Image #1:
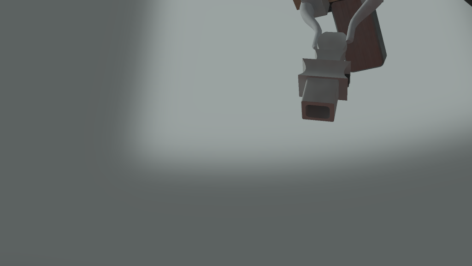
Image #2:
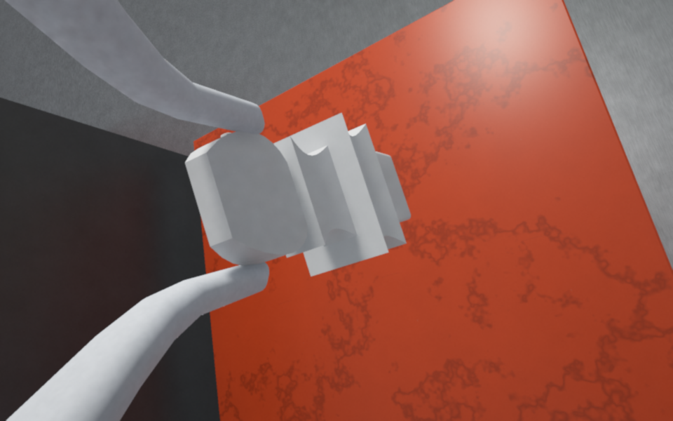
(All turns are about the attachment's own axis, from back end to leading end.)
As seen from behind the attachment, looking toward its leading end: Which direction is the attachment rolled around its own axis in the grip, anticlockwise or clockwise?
anticlockwise

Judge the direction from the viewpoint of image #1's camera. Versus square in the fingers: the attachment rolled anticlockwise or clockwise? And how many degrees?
18 degrees clockwise

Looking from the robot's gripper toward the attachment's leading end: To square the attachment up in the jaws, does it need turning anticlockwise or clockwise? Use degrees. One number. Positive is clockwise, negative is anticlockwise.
18
